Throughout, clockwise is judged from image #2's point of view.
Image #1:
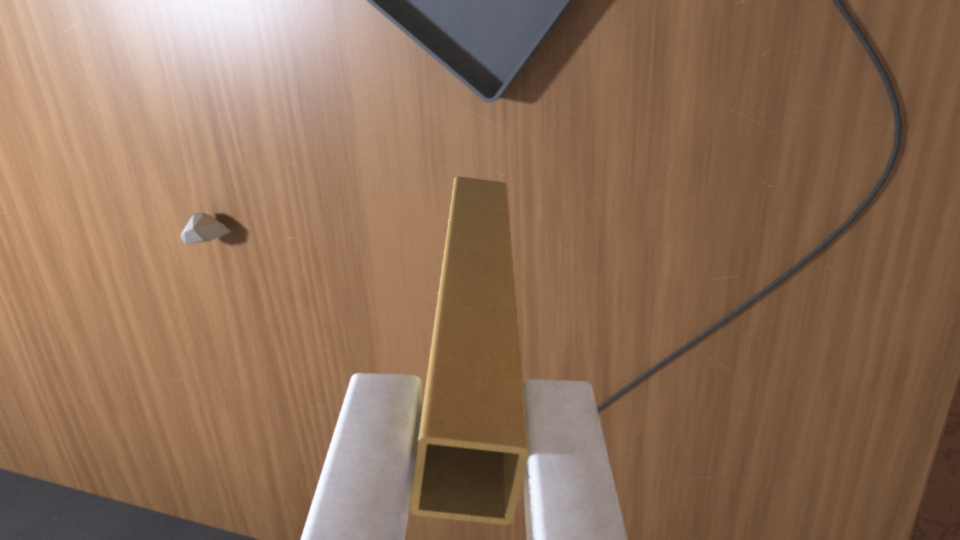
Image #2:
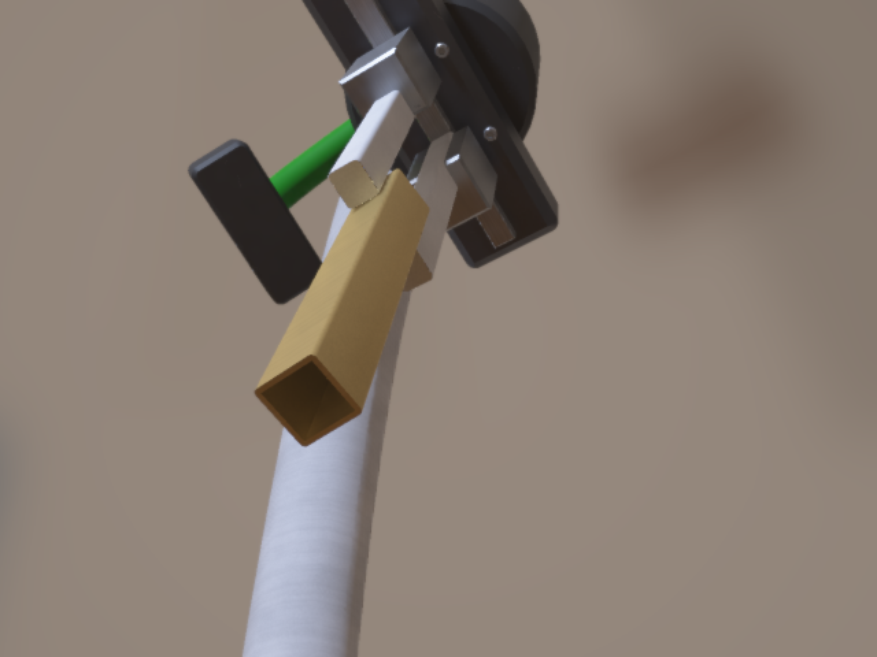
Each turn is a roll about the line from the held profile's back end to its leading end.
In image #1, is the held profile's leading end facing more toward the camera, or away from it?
Away

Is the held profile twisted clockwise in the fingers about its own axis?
No

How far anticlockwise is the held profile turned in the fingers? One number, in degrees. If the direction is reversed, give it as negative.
5.7
